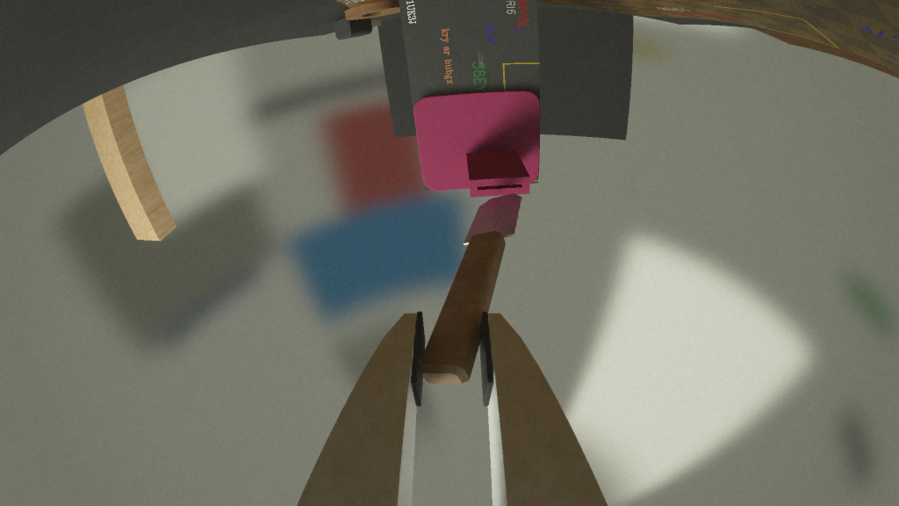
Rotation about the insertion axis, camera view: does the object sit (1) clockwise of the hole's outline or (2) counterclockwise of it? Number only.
2

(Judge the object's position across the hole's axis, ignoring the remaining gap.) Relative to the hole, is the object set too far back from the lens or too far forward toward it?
Too far back from the lens, 3.6 mm.

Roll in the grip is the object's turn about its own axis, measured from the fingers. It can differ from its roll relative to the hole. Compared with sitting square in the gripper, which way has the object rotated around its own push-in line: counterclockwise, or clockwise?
It has rotated counterclockwise, by 23.5 degrees.

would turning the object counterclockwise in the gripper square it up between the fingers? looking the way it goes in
no

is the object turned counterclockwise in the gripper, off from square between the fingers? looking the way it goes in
yes

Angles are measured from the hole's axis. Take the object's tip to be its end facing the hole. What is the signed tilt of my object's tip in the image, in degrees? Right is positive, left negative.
15.1°

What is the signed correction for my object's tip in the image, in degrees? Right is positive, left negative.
-15.1°

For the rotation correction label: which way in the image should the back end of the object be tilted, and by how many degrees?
Right, 15.1°
